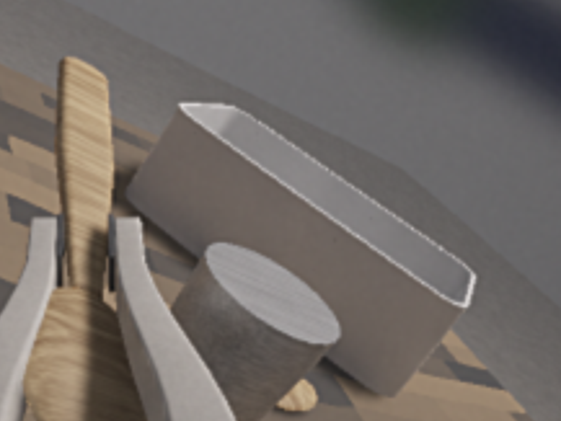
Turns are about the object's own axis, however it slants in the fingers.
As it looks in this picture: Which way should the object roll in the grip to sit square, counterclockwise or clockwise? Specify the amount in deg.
counterclockwise, 32°
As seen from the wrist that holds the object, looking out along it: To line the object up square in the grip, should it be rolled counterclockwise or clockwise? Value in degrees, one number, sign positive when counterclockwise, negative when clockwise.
32
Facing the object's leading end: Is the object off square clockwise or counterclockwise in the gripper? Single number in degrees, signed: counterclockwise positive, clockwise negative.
32
